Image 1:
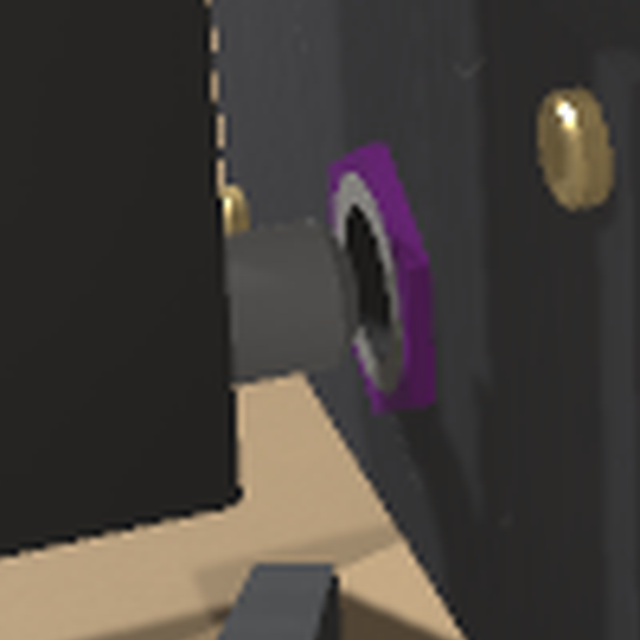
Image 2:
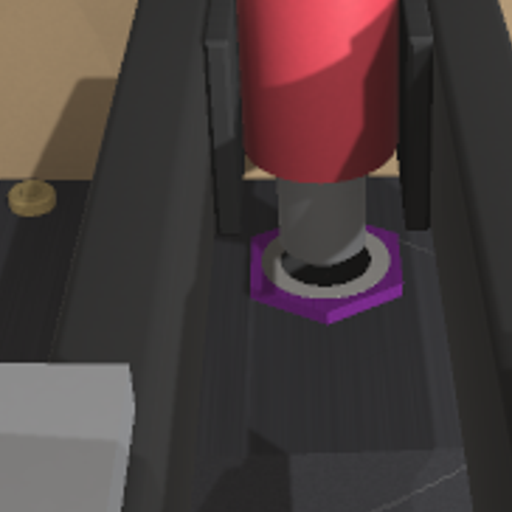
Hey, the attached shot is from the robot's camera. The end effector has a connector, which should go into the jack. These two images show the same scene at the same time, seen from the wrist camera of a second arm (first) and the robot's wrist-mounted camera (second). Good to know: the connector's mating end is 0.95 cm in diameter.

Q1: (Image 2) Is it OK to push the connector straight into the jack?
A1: Yes. It's lined up and straight, so push it straight in.
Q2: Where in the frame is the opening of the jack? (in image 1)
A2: [368, 283]
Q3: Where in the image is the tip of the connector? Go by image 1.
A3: [344, 288]
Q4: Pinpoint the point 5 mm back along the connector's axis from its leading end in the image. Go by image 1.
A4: [268, 303]
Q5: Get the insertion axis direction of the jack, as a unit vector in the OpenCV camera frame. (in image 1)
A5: [0.92, -0.14, 0.36]
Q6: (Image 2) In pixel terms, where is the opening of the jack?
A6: [325, 259]
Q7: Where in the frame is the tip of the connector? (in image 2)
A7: [323, 248]
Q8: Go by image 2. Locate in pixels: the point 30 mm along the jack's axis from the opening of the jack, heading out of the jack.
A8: [320, 19]
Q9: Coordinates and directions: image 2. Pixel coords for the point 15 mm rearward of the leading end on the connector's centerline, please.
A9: [320, 133]
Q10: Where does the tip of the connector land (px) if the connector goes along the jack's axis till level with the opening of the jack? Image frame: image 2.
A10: [323, 260]
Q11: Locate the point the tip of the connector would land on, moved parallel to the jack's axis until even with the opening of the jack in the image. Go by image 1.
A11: [369, 283]
